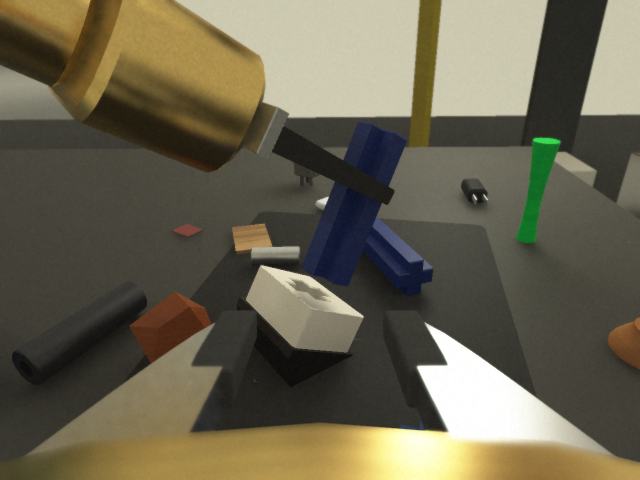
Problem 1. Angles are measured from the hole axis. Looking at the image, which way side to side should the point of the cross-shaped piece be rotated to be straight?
Left

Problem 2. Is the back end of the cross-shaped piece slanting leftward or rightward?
It slants leftward.

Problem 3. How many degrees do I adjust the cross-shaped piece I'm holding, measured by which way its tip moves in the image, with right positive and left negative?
-3°

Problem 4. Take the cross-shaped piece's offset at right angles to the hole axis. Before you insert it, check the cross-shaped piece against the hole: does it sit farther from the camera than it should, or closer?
Closer

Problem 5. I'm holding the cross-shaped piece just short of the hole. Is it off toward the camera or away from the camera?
It's off toward the camera.

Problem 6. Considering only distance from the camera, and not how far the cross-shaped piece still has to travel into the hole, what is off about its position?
It is too close to the camera

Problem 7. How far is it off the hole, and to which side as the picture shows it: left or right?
6.3 mm to the right
